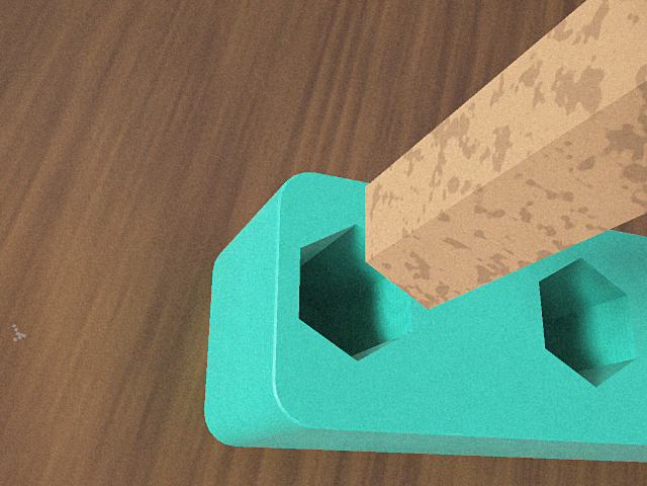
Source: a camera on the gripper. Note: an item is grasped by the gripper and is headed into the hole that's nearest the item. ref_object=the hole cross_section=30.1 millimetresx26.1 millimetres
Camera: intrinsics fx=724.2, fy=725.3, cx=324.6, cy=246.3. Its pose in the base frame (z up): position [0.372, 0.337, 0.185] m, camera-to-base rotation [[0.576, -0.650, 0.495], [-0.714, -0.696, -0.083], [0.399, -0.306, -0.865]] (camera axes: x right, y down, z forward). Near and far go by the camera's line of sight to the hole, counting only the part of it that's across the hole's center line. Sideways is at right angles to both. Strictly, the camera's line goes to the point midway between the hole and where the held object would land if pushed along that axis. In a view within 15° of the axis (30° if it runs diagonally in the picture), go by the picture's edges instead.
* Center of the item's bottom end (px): (425, 234)
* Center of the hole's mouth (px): (356, 290)
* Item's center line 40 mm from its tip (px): (598, 127)
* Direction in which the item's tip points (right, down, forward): [-0.40, 0.31, 0.86]
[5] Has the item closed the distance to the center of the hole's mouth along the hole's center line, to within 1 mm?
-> No
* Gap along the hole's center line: 35 mm
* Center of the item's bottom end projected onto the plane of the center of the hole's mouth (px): (339, 288)
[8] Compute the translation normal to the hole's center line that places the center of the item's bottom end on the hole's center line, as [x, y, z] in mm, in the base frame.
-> [2.6, -3.2, 0.0]
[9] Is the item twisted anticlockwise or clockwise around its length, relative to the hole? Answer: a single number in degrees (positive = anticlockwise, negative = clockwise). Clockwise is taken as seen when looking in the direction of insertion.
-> -1
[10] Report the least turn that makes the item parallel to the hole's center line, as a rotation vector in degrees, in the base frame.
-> [0, 0, 0]
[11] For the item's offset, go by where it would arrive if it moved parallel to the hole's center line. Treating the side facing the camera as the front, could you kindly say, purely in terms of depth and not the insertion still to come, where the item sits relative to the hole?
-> In front of it
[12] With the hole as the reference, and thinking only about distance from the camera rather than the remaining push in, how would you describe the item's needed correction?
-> Further from the camera
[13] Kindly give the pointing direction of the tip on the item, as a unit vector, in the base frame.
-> [0.00, 0.00, -1.00]
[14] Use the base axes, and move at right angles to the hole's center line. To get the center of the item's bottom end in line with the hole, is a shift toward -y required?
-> Yes
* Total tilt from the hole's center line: 0°
